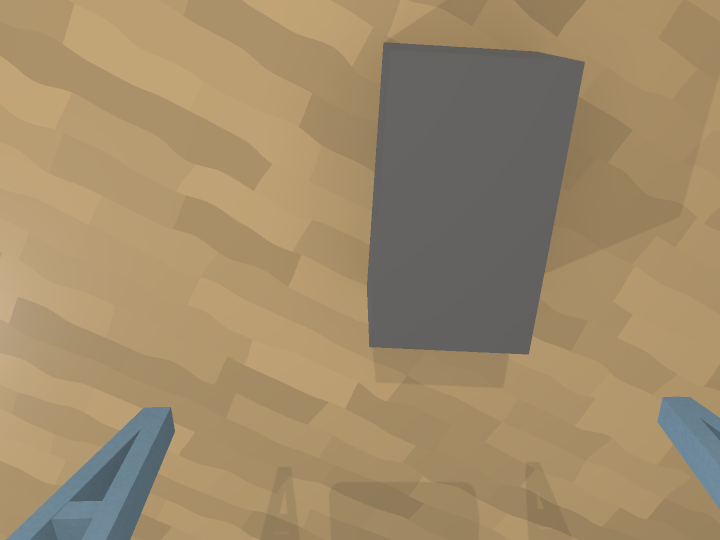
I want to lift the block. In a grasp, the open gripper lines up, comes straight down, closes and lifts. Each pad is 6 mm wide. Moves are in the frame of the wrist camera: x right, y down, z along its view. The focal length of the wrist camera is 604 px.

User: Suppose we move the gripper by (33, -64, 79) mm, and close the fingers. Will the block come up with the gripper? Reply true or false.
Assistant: true

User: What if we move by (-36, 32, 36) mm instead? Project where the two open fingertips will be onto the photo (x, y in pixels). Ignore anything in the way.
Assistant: (73, 512) and (445, 504)

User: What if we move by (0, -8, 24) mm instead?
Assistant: (206, 357) and (608, 349)

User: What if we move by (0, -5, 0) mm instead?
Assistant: (173, 395) and (659, 385)
